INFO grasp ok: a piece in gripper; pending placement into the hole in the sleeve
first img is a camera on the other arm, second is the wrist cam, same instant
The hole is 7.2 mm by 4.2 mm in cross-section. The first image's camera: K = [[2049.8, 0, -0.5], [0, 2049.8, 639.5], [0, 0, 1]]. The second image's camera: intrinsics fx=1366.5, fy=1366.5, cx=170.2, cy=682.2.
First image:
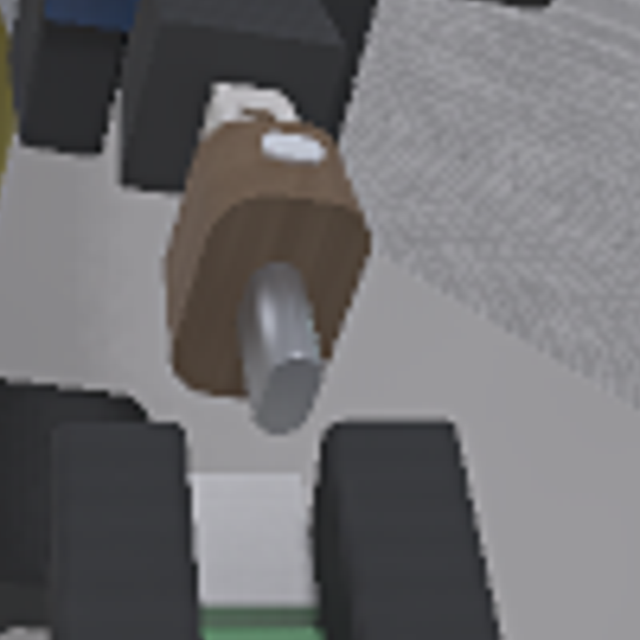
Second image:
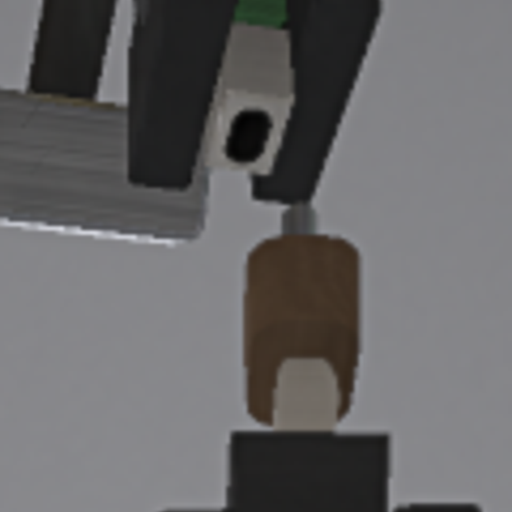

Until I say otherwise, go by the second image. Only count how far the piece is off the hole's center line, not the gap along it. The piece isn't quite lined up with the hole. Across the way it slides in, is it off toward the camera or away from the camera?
away

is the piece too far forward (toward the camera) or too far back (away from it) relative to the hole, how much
too far back, 1.0 mm

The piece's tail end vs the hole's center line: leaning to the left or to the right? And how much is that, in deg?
2 degrees left

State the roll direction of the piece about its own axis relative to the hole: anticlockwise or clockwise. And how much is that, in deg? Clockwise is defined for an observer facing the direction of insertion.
11 degrees anticlockwise

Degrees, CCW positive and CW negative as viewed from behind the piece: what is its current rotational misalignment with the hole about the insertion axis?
11°

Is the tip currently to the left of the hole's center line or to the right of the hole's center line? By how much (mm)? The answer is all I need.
4.4 mm right
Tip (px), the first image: (288,397)
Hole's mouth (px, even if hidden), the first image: (230,531)
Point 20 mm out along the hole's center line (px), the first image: (208,309)
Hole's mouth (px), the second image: (248,136)
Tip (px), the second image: (298,227)
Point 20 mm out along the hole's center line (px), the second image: (257,288)
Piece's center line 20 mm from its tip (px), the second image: (302,387)
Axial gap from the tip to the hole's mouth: 11.9 mm
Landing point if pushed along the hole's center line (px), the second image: (291,140)
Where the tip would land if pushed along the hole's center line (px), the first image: (307,535)

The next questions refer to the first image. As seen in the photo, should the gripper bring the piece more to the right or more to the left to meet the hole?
It should bring it more to the left.

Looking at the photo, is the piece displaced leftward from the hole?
No
